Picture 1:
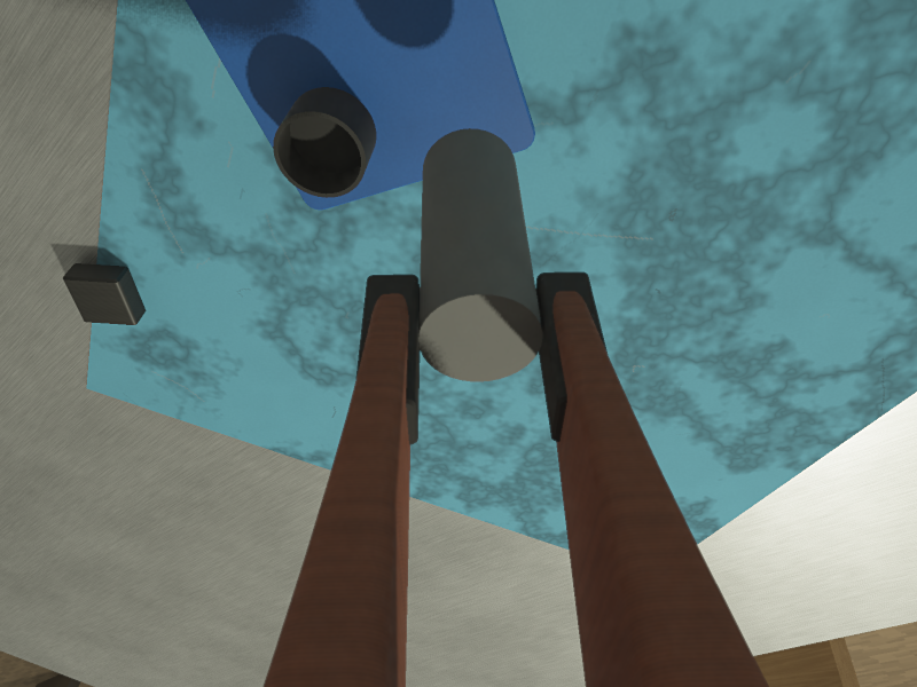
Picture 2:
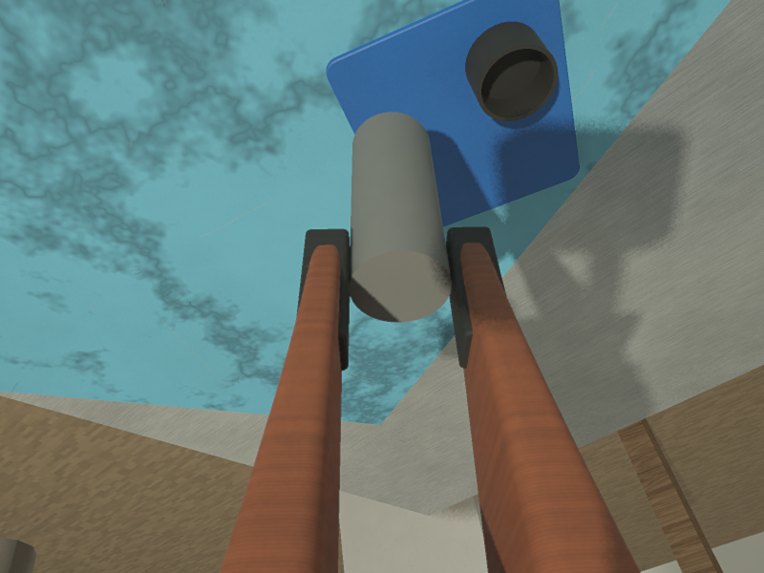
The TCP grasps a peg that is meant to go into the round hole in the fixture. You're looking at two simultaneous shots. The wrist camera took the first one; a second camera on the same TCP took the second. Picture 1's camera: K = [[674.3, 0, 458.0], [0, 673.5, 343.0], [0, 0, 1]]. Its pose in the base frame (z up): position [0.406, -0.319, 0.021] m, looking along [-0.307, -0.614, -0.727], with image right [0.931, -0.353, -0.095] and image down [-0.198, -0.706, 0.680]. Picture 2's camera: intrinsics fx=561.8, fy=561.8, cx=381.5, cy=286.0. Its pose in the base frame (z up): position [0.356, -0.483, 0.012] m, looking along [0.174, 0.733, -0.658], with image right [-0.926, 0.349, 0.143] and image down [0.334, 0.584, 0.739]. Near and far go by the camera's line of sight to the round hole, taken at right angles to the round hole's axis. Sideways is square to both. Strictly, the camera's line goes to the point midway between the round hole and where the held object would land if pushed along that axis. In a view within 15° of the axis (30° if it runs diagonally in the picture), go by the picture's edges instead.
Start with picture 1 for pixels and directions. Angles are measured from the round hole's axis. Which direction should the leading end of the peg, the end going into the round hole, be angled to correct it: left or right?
right

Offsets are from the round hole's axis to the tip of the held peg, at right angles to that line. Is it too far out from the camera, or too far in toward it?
Too far in toward the camera, 21.1 mm.

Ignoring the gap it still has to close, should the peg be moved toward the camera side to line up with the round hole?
No

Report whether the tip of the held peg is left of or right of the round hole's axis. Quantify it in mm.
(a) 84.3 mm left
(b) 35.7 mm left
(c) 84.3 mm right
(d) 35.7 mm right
d

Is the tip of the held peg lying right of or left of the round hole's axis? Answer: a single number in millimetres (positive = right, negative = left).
35.7

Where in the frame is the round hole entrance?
(319, 156)

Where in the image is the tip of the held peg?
(469, 171)

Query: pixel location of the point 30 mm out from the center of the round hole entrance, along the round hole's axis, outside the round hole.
(287, 218)

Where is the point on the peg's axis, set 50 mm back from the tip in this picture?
(479, 319)

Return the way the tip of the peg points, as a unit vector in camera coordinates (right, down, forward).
[-0.02, -0.72, 0.70]

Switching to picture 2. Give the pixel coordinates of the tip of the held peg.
(391, 147)

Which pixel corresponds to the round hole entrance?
(517, 84)

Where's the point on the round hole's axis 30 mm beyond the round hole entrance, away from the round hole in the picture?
(551, 141)

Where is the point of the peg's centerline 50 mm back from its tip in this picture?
(399, 270)

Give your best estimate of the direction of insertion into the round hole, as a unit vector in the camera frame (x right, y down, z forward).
[-0.14, -0.74, 0.66]

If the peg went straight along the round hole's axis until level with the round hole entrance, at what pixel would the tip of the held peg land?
(382, 115)

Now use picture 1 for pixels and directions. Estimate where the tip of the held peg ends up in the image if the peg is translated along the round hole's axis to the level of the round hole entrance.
(474, 139)

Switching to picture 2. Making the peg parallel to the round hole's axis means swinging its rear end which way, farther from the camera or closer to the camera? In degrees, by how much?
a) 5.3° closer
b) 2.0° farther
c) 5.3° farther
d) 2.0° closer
c

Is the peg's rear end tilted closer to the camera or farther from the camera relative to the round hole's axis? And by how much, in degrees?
closer, 5.3°
